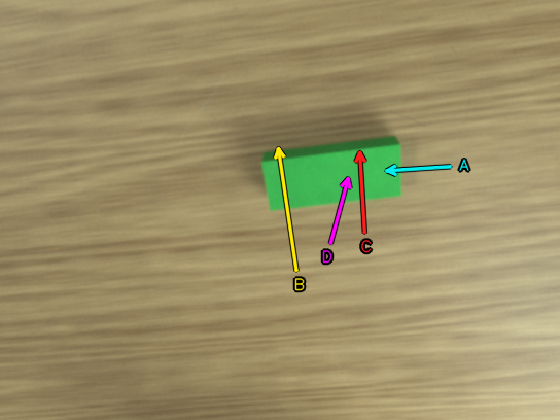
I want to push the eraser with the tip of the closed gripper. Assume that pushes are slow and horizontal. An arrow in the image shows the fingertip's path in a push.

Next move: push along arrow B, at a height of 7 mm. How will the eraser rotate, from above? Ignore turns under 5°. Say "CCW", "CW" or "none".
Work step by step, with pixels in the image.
The push goes from (296, 270) to (278, 148).
In the image, it goes mostly up.
The center of mass is at (331, 173).
The push's line passes left of the center of mass.
Pushing up, left of the center of mass, turns it clockwise.
Answer: CW
